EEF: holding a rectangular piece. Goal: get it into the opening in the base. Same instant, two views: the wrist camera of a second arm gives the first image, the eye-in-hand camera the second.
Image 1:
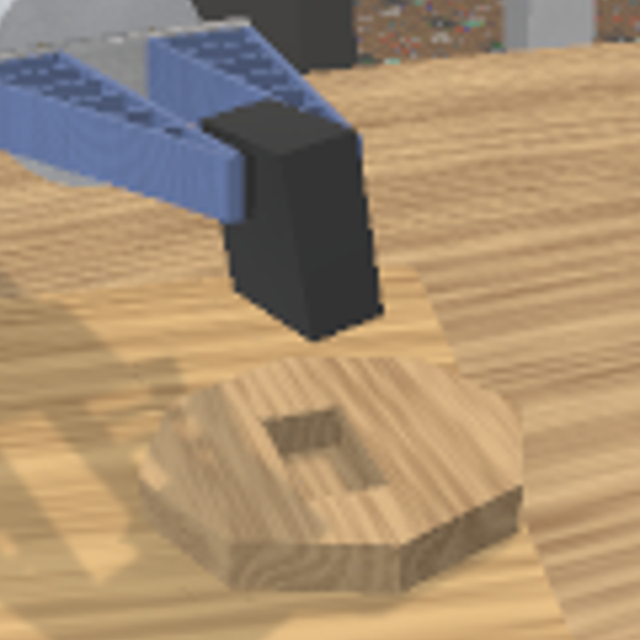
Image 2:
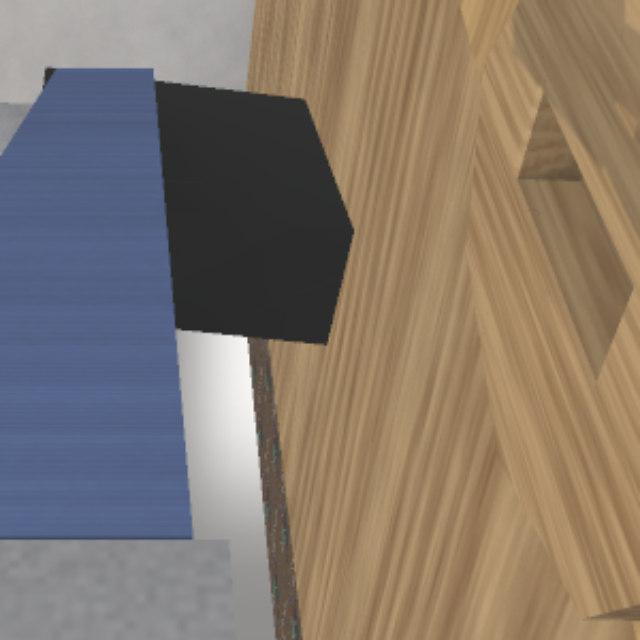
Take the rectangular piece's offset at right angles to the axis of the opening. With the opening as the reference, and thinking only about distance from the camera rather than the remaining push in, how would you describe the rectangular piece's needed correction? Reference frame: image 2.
Further from the camera
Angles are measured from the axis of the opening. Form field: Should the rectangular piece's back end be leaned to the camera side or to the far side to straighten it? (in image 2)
The back end should be leaned 4.5° to the far side.
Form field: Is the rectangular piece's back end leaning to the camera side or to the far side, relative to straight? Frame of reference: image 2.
The back end leans 4.5° to the camera side.
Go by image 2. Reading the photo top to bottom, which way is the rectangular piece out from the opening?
Toward the top
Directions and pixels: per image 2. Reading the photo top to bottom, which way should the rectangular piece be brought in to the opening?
Toward the bottom
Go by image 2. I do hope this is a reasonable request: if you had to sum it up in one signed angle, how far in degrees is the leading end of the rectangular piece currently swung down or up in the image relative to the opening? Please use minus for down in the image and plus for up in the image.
-4.4°
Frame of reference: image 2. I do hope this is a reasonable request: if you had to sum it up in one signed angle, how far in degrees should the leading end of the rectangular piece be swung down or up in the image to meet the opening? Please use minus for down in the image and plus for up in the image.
+4.4°
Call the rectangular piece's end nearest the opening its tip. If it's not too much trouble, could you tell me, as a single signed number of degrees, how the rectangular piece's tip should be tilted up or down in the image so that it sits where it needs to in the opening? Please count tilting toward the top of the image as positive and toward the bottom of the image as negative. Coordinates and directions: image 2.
+4.4°
